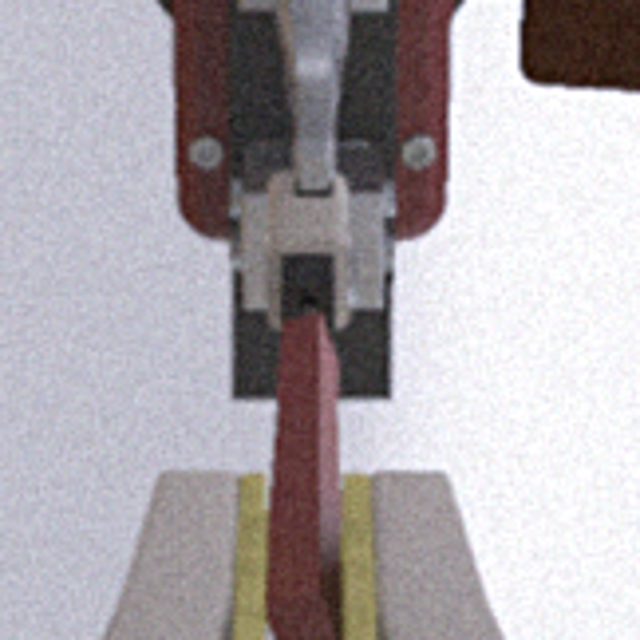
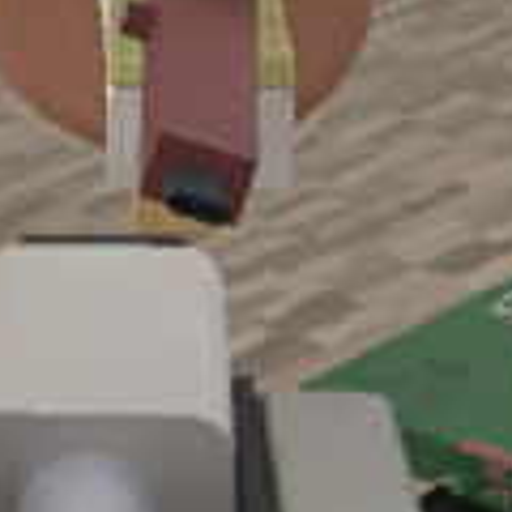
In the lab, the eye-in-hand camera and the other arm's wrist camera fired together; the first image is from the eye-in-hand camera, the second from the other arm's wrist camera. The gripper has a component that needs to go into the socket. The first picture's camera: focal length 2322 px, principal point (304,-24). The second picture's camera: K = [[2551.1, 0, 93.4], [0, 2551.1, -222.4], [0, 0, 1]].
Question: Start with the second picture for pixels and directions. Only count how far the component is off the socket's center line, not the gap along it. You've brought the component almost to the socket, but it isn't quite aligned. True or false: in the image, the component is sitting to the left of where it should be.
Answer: False
